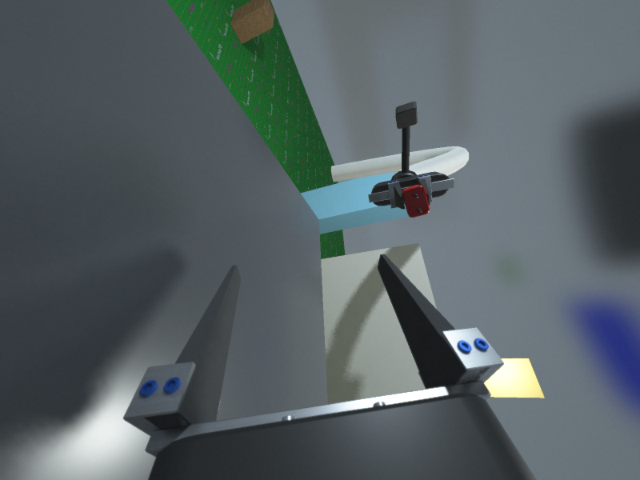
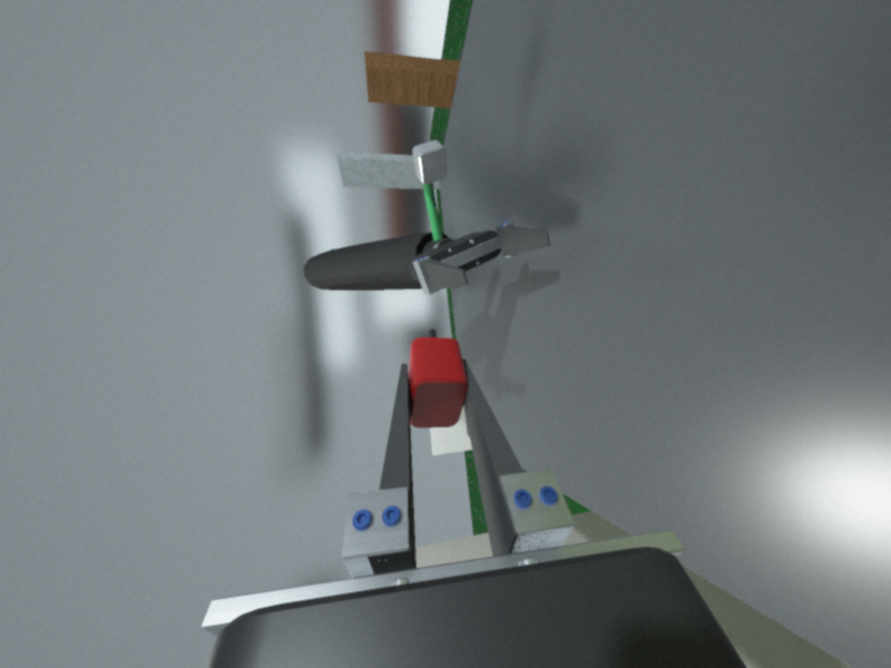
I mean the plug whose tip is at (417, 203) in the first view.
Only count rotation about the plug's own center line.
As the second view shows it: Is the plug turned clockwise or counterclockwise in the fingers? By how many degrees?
7° clockwise
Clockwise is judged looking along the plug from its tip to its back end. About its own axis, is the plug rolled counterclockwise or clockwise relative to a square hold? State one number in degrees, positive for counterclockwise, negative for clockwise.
7
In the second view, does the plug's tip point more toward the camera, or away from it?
away
